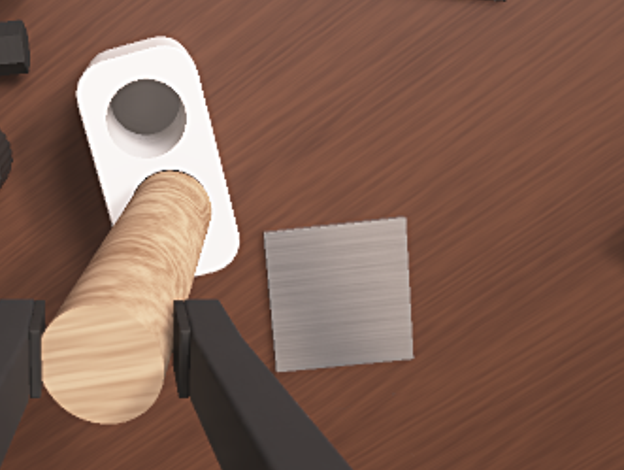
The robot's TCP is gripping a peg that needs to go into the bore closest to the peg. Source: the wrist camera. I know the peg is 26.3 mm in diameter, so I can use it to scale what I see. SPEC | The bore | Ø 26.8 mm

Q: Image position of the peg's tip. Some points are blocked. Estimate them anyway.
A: [171, 210]
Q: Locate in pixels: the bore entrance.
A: [170, 207]
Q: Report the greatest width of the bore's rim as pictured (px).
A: 79 px
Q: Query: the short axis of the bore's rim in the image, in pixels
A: 76 px
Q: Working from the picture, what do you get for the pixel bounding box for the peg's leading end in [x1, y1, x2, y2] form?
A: [132, 171, 211, 247]
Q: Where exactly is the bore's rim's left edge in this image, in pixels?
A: [131, 212]
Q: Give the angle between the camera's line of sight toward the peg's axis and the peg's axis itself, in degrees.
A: 19°
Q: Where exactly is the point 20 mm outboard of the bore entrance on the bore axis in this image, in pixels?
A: [172, 225]
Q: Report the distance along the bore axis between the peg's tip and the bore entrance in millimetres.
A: 9.7 mm
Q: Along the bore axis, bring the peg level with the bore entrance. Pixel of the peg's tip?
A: [170, 202]
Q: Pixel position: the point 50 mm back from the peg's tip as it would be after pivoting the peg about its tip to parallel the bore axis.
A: [178, 261]
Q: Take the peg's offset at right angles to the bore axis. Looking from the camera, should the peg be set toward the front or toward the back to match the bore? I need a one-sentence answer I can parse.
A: It should be set toward the back.
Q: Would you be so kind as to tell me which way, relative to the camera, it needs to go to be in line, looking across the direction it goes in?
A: Away from the camera
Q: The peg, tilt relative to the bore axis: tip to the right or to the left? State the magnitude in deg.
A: right, 10°
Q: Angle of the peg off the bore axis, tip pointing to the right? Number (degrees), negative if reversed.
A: 10
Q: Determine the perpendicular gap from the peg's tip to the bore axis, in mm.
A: 2.0 mm
